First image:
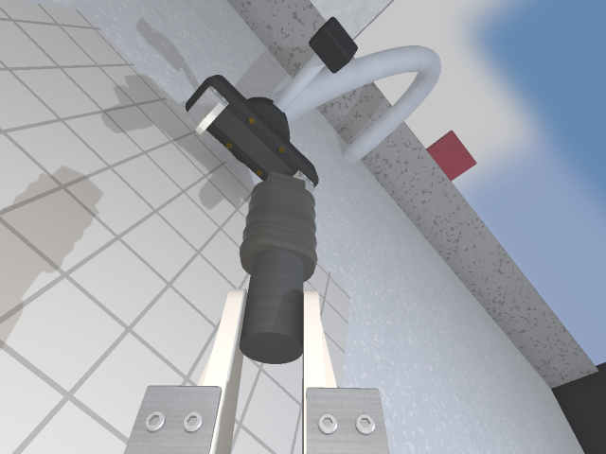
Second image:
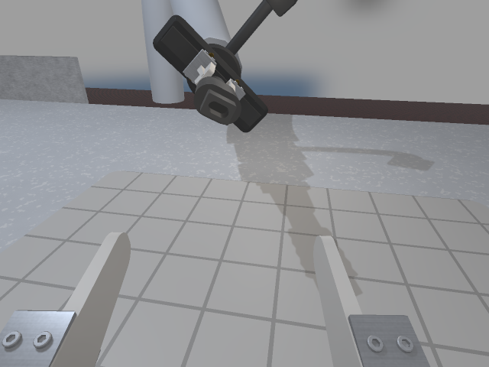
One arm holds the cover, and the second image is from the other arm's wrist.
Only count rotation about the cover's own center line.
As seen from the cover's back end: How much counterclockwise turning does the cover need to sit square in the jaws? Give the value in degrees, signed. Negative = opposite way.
17

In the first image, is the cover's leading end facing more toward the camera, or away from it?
away

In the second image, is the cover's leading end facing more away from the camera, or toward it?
toward

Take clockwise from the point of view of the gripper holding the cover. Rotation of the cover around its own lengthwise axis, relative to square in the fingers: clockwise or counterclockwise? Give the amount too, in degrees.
17° clockwise

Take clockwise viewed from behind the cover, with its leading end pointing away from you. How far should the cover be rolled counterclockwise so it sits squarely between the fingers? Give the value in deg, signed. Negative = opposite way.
17
